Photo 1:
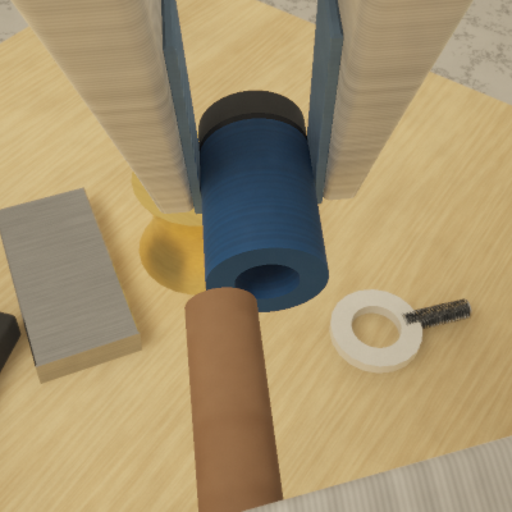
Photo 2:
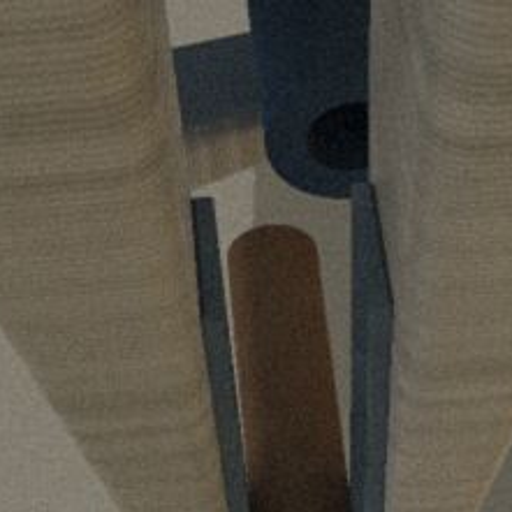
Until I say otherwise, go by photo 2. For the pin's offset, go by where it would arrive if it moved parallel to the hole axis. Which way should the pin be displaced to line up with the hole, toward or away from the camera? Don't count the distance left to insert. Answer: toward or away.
toward
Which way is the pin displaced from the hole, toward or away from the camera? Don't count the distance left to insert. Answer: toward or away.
away
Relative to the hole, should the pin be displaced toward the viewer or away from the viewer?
Toward the viewer
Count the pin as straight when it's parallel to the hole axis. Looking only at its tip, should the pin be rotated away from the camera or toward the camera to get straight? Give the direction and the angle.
Toward the camera, 2°
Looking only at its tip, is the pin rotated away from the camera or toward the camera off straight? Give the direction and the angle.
Away from the camera, 2°
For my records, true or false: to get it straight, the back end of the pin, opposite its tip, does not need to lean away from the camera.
False
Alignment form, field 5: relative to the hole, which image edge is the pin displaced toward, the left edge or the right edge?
Left edge
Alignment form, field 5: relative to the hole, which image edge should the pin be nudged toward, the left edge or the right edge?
Right edge
